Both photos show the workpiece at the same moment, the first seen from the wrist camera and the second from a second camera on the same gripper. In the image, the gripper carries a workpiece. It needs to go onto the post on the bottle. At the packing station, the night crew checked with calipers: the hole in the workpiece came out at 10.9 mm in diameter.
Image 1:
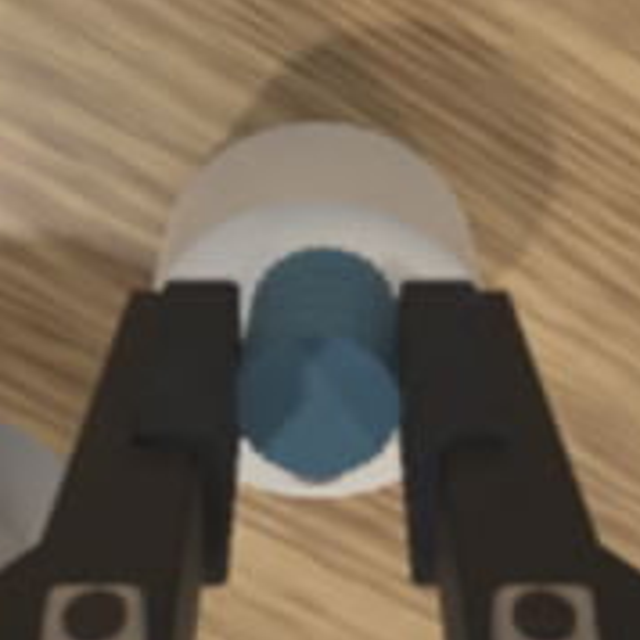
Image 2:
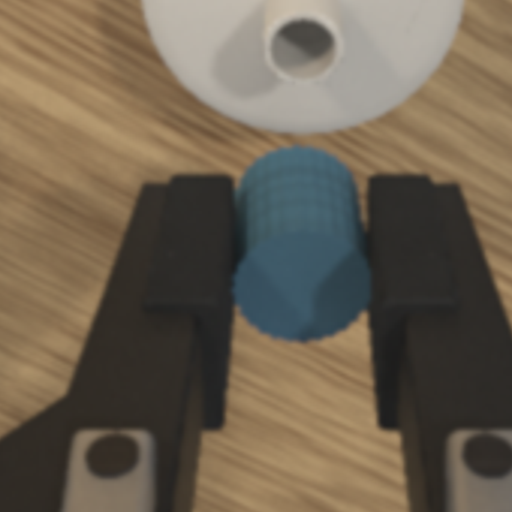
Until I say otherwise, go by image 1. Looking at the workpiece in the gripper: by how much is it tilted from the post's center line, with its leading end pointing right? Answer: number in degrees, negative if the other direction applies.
2

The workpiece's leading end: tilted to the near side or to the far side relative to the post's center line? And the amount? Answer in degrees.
2 degrees to the far side

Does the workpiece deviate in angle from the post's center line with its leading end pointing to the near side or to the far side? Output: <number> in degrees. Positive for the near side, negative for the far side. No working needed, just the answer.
-2

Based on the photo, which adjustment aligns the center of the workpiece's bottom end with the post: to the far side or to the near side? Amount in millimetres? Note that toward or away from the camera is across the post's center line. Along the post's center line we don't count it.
21.3 mm to the far side

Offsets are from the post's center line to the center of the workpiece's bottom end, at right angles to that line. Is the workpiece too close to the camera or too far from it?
Too close

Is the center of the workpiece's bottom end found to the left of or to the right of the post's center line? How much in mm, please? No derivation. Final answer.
0.9 mm right

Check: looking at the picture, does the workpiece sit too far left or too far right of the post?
Too far right

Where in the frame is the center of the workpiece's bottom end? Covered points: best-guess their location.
(324, 311)

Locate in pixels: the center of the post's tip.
(317, 456)

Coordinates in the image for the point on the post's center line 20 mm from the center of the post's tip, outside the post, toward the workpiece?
(316, 579)

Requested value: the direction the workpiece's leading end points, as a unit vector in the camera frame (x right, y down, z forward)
[0.04, -0.35, 0.94]

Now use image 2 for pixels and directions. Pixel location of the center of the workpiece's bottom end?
(296, 198)

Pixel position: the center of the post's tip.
(303, 49)

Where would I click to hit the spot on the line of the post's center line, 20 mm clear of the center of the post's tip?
(303, 123)

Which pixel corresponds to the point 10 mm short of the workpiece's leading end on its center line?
(300, 244)

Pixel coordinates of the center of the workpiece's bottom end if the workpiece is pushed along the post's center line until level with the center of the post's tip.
(296, 192)

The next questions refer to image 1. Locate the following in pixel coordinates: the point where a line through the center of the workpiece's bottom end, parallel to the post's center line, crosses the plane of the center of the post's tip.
(324, 304)

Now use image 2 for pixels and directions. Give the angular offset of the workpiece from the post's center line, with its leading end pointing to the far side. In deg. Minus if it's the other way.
-2

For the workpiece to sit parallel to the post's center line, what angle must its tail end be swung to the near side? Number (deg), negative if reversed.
2

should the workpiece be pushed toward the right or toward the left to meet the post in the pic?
toward the right

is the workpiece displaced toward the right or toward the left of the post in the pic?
toward the left
